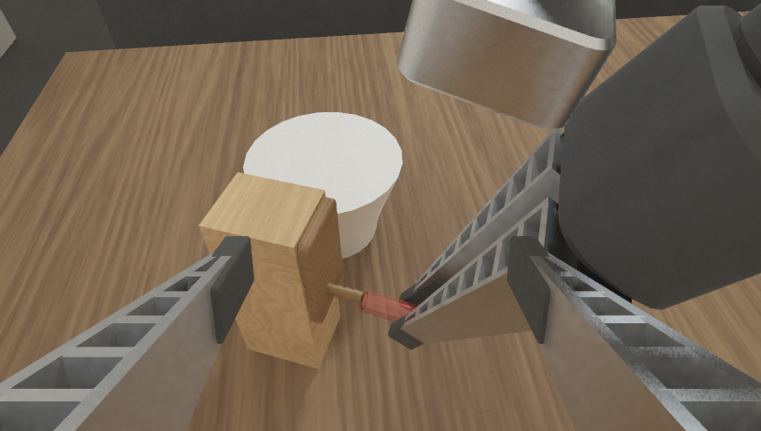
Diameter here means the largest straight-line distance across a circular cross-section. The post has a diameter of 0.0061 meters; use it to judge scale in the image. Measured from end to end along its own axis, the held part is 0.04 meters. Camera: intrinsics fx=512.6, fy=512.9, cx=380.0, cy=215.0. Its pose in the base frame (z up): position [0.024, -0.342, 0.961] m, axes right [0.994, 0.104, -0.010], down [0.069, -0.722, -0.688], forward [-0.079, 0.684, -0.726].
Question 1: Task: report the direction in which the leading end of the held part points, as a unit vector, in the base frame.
[-0.97, 0.24, 0.00]

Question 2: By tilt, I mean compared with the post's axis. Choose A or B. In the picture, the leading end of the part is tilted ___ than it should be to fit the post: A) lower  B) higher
B

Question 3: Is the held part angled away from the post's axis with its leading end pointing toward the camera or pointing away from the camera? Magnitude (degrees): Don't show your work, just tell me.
away, 1.6 degrees

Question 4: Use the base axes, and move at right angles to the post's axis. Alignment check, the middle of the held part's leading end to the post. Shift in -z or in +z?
+z

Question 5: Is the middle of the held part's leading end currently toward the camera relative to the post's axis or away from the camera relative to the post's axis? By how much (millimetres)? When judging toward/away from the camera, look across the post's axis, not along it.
Unclear from this view: somewhere between 3.0 mm toward and 7.0 mm away. A closer look or another angle would help.

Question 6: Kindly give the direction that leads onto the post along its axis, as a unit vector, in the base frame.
[-0.98, 0.19, 0.00]

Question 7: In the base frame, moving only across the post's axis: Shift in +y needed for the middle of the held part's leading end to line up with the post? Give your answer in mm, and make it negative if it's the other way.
-1.5

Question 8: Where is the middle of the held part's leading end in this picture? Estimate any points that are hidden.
[364, 300]

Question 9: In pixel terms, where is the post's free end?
[362, 297]

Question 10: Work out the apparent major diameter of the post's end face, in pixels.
10 px

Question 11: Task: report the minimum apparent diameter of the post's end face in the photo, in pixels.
2 px

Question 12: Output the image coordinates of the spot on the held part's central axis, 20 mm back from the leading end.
[404, 313]

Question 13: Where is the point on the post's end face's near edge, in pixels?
[361, 296]

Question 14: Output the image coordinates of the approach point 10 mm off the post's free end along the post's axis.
[382, 302]

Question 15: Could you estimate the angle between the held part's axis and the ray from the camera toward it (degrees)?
77.0 degrees

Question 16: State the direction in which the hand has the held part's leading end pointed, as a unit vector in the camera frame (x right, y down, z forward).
[-0.94, -0.24, 0.24]

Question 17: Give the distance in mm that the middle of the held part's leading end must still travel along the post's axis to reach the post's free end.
0.4 mm

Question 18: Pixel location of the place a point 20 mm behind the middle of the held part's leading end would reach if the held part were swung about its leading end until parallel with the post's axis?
[405, 310]

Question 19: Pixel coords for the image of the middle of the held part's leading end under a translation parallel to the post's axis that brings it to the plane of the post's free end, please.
[363, 300]

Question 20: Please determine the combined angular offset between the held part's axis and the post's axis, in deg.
3.3 degrees
